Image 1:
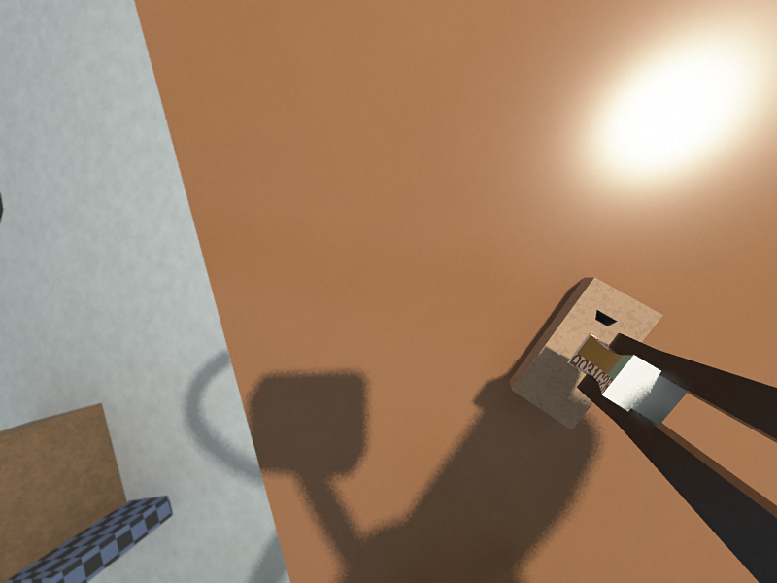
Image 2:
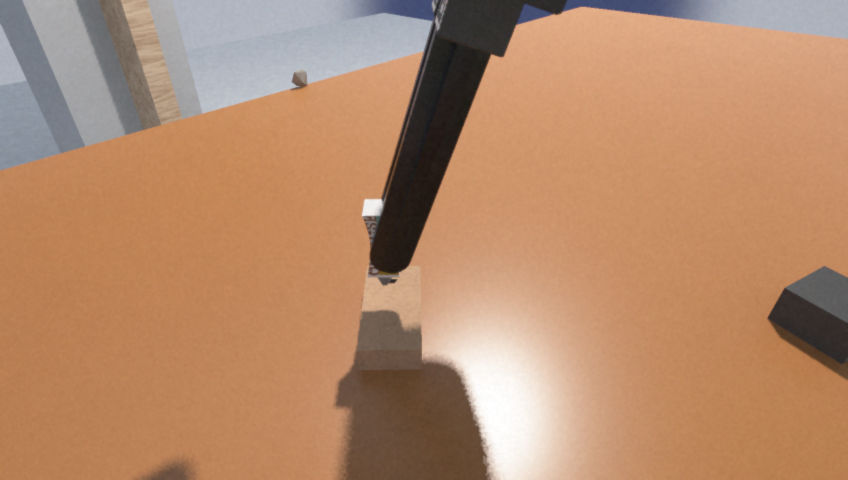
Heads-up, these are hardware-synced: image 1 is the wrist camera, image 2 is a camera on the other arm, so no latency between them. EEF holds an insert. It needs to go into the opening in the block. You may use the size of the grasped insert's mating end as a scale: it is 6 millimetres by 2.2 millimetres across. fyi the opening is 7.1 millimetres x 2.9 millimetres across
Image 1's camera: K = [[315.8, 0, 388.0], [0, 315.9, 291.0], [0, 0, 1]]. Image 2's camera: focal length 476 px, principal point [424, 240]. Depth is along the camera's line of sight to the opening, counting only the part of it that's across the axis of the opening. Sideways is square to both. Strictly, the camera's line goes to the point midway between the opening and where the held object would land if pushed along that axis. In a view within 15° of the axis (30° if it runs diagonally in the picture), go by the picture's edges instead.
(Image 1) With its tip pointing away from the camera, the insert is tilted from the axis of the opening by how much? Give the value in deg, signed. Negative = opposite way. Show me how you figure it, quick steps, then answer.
If it were straight, the insert would be seen about 21° from end-on
It's seen about 21° from end-on
Its back end leans 21 - 21 = 0°
=> 0
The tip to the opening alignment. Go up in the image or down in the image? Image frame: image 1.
up
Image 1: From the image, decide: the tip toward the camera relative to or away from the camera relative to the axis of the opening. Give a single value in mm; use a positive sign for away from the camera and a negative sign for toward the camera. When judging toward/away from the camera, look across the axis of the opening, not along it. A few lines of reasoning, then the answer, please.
Image 1: tip at [587, 353], opening at [604, 319]
Image 2: tip at [385, 284], opening at [389, 281]
Let g be the gap along the axis, d the offset away from image 1's camera, and s the offset downward in image 1
s ≈ 12.9 mm
In image 1 it looks -0.5 mm out along the axis: 0.35 g + 0.93 d - 0.13 s = -0.5
In image 2 it looks -1.3 mm out along the axis: 0.77 g + 0.01 d - 0.64 s = -1.3
Solving: g = 9.1 mm, d = -2.1 mm
=> -2.1
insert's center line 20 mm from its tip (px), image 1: [612, 370]
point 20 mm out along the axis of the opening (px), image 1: [631, 328]
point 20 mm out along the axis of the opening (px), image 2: [387, 244]
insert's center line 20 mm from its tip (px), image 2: [382, 245]
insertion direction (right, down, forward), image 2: [0.00, 0.82, 0.57]
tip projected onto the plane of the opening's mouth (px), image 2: [385, 301]
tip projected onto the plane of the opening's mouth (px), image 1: [579, 347]
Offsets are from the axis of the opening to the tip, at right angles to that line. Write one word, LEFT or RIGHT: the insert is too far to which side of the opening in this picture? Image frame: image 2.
LEFT
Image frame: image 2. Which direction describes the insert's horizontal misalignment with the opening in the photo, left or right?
Left
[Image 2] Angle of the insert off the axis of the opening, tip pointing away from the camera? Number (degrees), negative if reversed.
0
